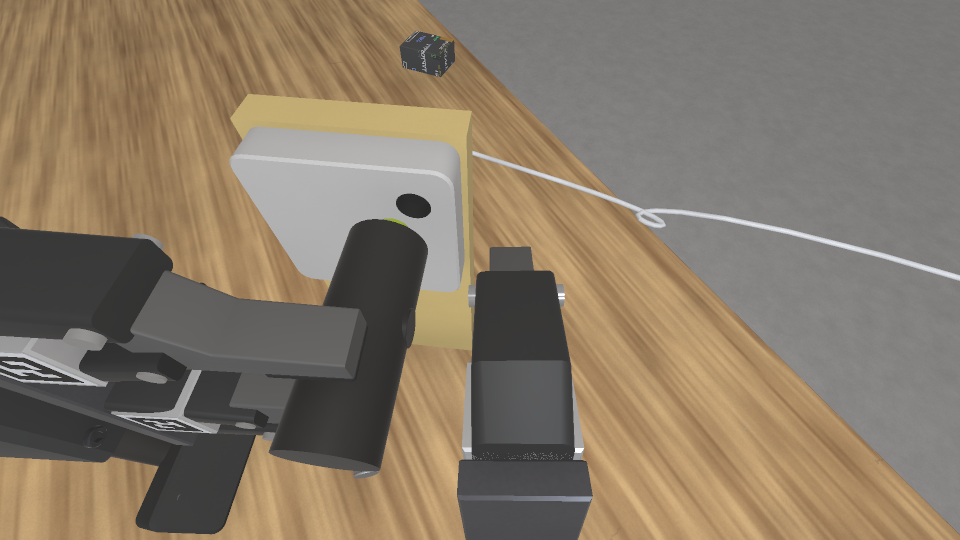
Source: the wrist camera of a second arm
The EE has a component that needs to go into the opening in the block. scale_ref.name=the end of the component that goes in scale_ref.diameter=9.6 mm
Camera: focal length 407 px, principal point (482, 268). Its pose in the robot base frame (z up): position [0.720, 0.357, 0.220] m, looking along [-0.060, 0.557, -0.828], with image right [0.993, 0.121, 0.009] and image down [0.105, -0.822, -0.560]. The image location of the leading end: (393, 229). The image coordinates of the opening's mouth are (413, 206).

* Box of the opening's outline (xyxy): [395, 193, 431, 218]
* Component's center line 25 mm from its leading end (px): (370, 308)
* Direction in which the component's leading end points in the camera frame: [0.11, -0.83, 0.55]
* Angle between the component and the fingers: 87°

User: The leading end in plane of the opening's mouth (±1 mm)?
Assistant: No
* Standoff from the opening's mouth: 8.9 mm
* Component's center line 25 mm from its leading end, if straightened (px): (369, 308)
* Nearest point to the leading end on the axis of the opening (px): (406, 230)
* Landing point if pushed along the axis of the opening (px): (400, 205)

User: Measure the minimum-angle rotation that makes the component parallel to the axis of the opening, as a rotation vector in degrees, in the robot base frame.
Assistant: [0, 0, 0]

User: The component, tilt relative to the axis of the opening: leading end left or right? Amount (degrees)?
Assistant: 0°

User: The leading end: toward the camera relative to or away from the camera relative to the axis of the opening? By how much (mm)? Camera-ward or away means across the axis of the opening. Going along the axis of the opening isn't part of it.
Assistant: 1.4 mm away

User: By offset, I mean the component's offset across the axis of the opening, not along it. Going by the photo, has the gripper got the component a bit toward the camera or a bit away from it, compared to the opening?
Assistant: A bit away from the camera, 1.4 mm.

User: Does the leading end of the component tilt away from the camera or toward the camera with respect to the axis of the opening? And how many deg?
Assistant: 0°

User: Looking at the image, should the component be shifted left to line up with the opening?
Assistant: No

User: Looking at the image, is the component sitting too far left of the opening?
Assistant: Yes

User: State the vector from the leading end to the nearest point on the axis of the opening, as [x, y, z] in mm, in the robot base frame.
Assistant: [3.8, 0.0, 0.1]
